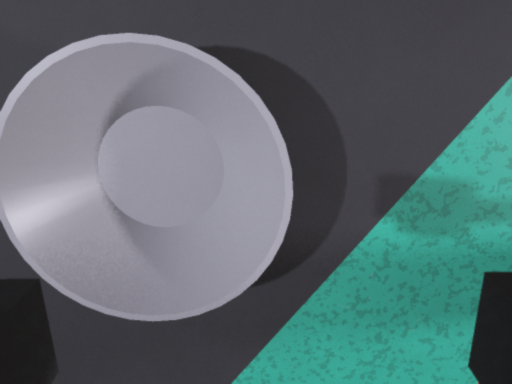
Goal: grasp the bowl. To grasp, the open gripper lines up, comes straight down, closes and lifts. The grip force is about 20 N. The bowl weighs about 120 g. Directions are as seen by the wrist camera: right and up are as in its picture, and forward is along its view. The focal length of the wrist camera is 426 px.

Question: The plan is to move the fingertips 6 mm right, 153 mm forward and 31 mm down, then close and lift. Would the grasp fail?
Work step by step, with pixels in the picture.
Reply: Open fingertips: (191, 295) and (345, 293)
Their height above the table: 22 mm
Way in: a finger hits the bowl at (162, 319).
Answer: Yes.

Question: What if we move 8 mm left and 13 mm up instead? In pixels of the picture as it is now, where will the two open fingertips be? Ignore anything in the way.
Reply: (15, 262) and (436, 256)

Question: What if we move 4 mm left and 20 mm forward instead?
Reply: (73, 299) and (416, 294)

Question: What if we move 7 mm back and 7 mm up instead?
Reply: (33, 298) and (493, 291)

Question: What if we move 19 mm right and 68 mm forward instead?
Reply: (191, 266) and (429, 263)

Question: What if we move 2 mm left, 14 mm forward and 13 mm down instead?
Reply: (74, 358) and (436, 354)

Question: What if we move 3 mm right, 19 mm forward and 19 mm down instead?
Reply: (100, 374) and (447, 370)
